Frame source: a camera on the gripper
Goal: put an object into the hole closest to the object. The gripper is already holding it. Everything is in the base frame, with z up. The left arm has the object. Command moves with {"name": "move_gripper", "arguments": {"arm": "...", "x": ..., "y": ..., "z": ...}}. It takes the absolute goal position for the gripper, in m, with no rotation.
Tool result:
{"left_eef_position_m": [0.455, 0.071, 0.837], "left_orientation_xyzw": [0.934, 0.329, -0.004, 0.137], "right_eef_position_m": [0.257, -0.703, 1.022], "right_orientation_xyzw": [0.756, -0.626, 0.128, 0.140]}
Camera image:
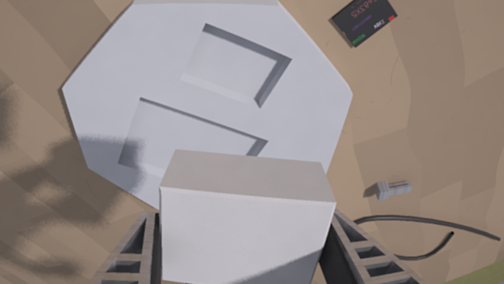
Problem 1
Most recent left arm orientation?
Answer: [0.934, 0.329, -0.004, 0.137]
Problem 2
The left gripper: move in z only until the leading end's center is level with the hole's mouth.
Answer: {"name": "move_gripper", "arguments": {"arm": "left", "x": 0.455, "y": 0.071, "z": 0.748}}
